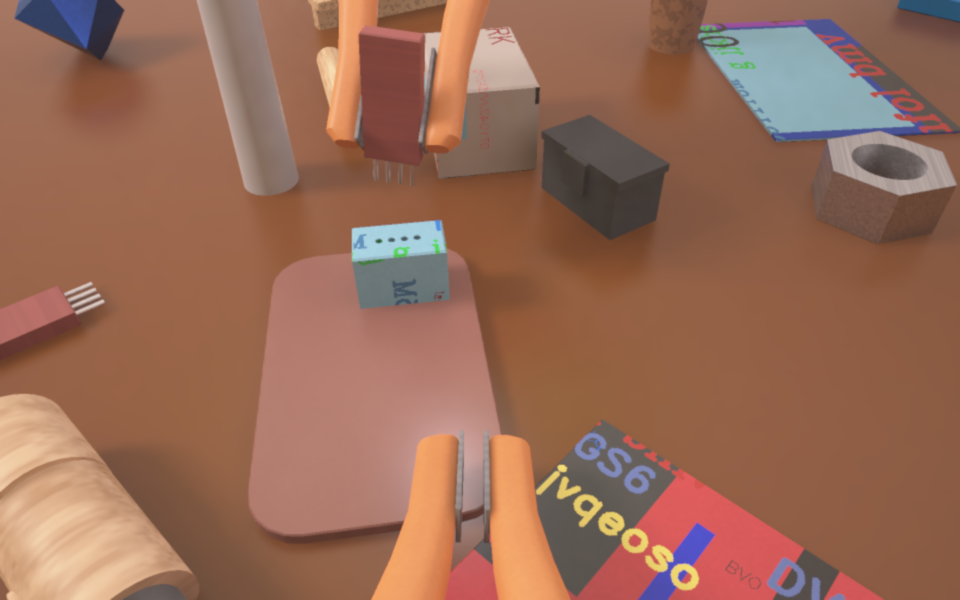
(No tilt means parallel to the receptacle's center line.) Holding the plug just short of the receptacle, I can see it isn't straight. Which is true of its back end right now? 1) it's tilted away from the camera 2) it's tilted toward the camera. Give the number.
2
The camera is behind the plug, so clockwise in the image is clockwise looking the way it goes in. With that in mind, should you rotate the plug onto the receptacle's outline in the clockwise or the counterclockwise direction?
Rotate it in the counterclockwise direction.
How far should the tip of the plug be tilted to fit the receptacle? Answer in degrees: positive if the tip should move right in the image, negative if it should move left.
+5°
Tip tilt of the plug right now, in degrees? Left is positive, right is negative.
+5°
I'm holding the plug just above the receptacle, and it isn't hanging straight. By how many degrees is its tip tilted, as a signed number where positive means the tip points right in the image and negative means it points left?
-5°
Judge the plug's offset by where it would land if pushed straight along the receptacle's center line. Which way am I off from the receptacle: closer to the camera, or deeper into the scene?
Deeper into the scene.
